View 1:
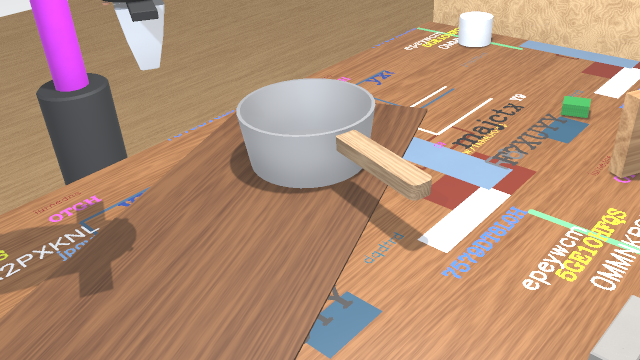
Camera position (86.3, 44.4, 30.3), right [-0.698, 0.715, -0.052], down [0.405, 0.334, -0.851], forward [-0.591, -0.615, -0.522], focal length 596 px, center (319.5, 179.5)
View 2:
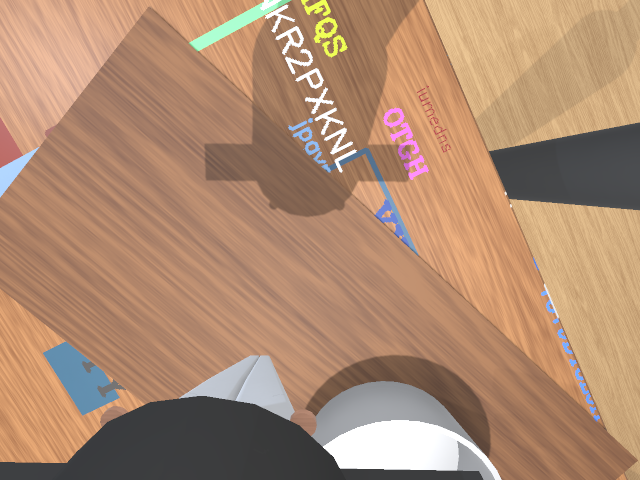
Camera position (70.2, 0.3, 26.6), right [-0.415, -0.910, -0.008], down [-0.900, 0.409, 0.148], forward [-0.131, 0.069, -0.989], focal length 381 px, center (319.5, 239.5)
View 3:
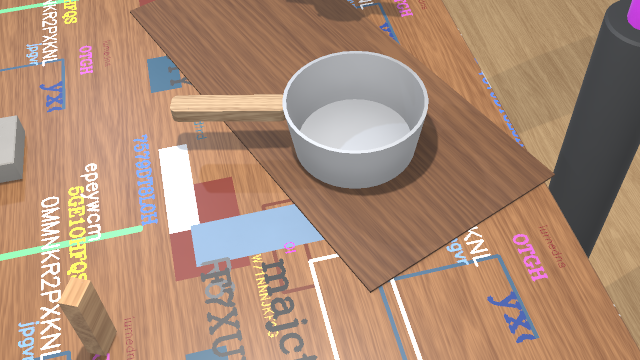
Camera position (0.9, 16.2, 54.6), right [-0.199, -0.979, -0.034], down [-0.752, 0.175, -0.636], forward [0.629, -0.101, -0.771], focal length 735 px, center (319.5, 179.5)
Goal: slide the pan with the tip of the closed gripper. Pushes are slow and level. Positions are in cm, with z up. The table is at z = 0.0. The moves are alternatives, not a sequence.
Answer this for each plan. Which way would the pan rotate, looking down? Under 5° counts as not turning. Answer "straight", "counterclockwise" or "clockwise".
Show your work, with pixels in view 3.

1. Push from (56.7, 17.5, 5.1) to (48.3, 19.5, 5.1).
Center of mass: (348, 126)
Path: (212, 77) to (201, 140)
Looking along the push, its line passes 13.5 cm right of the center of mass.
Pushing on the right turns it counterclockwise.
Answer: counterclockwise

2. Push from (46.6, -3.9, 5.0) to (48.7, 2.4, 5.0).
Center of mass: (348, 126)
Path: (450, 112) to (379, 107)
The line of the push goes through the center of mass.
That leaves almost no lever to turn it.
Answer: straight

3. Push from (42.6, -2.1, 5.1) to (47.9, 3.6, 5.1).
Center of mass: (348, 126)
Path: (445, 145) to (370, 115)
Looking along the push, its line passes 0.1 cm left of the center of mass.
That leaves almost no lever to turn it.
Answer: straight
